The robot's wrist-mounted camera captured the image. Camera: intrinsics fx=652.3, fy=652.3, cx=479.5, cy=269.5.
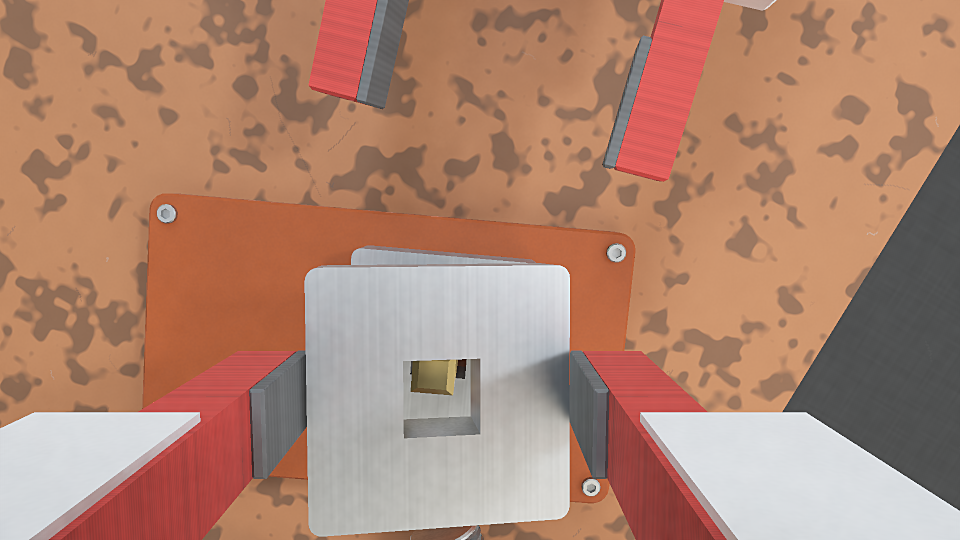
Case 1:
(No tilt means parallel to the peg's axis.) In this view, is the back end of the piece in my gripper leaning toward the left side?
No
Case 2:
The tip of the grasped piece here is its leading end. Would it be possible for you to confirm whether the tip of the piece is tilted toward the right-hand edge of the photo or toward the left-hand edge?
It is tilted toward the left-hand edge.
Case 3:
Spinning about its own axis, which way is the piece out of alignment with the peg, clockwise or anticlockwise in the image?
It's out anticlockwise.
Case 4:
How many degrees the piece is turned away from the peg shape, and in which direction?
5° counterclockwise
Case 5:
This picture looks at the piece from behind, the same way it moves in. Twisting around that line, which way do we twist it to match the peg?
Clockwise.
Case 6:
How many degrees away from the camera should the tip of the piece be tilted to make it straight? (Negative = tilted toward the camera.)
-5°
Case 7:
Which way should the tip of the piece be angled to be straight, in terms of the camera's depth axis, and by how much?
Toward the camera, 5°
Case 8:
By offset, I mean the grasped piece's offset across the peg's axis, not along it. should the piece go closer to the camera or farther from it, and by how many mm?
farther from the camera, 1.3 mm
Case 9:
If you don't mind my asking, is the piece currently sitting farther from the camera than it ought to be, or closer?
closer
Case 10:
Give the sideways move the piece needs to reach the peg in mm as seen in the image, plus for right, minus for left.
-1.1 mm
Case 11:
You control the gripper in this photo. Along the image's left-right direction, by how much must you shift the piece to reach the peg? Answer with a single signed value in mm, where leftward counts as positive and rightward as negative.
+1.1 mm
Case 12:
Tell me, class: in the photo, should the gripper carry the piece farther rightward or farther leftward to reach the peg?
It should carry it farther leftward.
